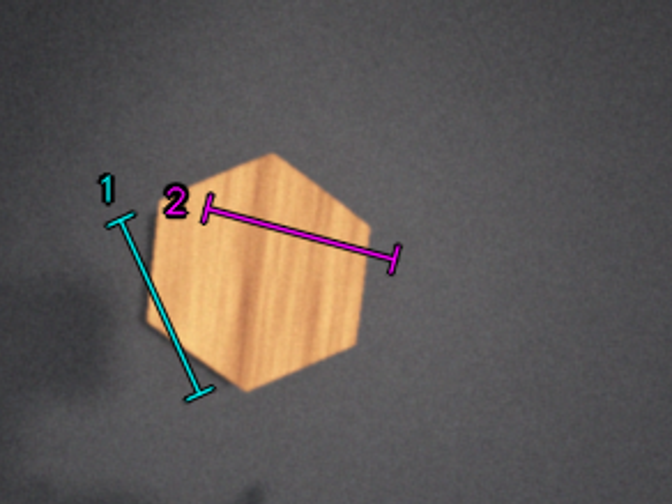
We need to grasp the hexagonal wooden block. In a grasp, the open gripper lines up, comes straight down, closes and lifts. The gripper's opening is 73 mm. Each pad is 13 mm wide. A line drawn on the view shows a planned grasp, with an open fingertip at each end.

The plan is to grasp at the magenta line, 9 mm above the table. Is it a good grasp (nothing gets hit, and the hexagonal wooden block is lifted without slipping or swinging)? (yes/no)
no
